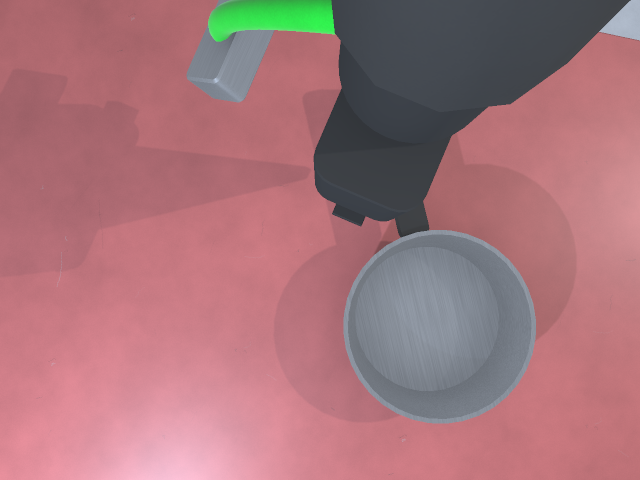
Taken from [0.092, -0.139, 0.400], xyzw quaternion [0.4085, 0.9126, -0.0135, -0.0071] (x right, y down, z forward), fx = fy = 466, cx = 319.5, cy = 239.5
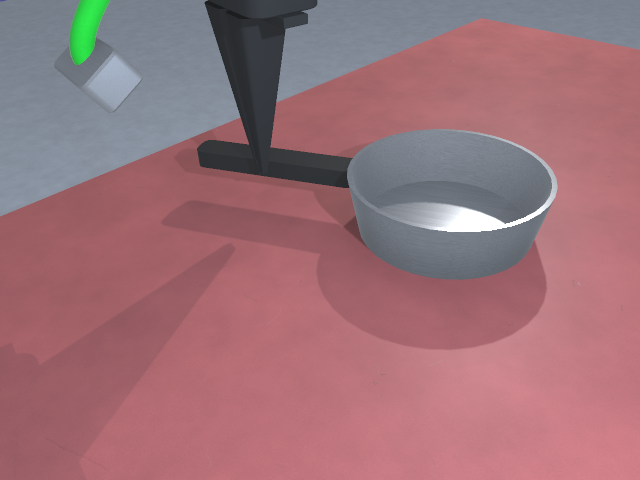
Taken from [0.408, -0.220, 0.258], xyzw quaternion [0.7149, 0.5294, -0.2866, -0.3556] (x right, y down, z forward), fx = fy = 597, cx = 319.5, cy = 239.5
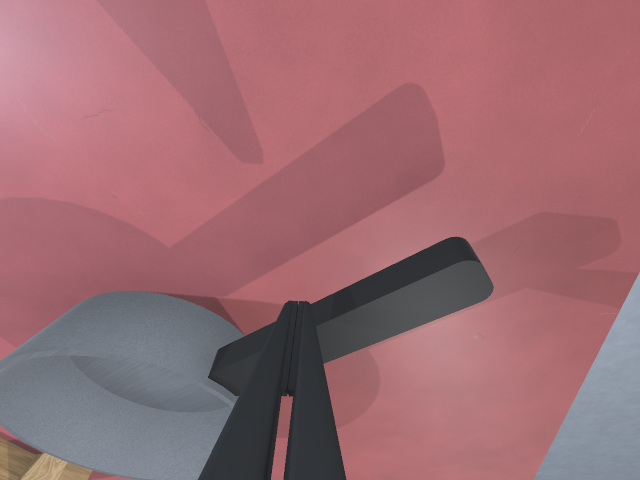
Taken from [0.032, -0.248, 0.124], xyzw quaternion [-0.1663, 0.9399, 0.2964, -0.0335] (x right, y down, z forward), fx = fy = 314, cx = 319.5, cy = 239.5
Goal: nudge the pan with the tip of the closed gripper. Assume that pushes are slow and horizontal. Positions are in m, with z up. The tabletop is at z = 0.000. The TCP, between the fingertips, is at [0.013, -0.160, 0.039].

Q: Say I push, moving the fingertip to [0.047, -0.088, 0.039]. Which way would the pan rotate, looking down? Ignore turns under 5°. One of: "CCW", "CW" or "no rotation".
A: no rotation

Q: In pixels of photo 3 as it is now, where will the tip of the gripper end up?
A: [189, 381]

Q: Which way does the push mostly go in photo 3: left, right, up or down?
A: left
